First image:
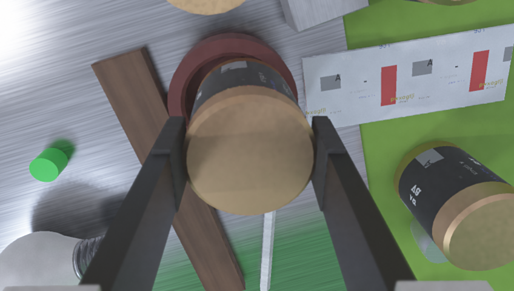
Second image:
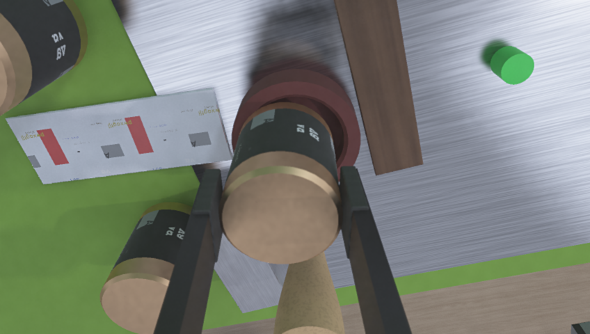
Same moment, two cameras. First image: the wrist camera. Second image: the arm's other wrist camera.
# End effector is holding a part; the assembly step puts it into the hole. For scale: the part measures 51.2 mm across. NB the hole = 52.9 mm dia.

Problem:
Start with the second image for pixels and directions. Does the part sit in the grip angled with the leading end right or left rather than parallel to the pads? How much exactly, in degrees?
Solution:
3° right

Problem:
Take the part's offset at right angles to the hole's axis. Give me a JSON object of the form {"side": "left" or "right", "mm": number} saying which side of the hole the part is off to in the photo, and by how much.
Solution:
{"side": "left", "mm": 5.5}

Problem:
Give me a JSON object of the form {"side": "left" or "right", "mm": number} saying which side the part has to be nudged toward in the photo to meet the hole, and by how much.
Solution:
{"side": "right", "mm": 5.5}
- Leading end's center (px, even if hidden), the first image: (243, 104)
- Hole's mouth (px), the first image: (233, 105)
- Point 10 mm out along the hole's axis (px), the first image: (234, 112)
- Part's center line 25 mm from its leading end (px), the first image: (246, 121)
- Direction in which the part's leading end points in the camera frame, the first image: [-0.07, -0.43, 0.90]
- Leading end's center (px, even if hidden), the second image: (285, 144)
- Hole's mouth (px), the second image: (295, 143)
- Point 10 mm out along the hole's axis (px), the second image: (295, 152)
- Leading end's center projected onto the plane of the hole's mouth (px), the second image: (285, 144)
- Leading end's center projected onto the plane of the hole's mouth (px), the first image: (243, 104)
